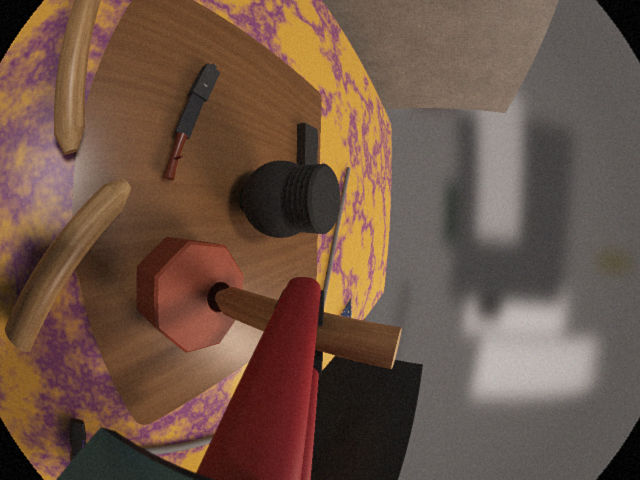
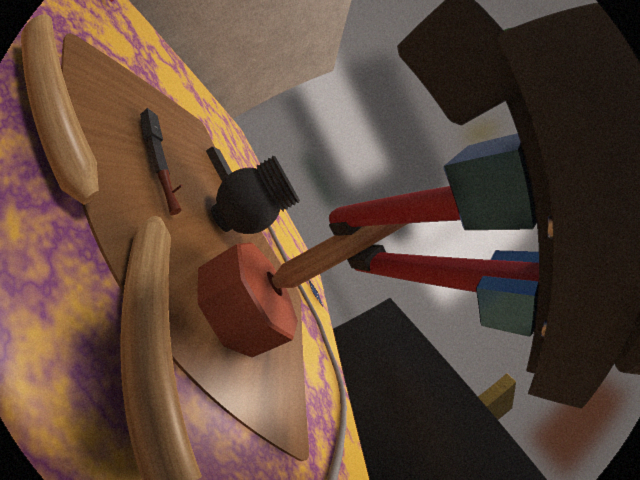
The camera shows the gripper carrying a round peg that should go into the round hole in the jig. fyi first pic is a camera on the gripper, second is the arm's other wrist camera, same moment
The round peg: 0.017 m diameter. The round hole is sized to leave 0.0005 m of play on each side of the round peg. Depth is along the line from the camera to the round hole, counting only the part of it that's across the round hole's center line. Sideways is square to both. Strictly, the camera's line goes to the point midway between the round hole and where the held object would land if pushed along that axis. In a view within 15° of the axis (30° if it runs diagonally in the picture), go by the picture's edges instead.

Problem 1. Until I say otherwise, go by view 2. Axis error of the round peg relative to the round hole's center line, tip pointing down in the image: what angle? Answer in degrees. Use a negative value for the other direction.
0
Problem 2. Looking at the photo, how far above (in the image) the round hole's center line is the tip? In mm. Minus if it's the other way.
0.0
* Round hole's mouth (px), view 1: (219, 297)
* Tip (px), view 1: (220, 297)
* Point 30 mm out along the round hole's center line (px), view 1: (257, 311)
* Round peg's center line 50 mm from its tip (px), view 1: (290, 322)
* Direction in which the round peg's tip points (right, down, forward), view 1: [-0.89, -0.08, 0.45]
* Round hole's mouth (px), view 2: (274, 283)
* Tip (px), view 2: (274, 283)
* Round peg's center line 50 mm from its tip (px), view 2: (343, 245)
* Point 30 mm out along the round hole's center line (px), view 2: (315, 261)
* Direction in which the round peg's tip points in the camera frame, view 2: [-0.88, 0.48, 0.01]
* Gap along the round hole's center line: 0.1 mm
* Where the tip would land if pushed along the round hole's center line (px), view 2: (274, 283)
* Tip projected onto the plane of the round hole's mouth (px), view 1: (219, 297)
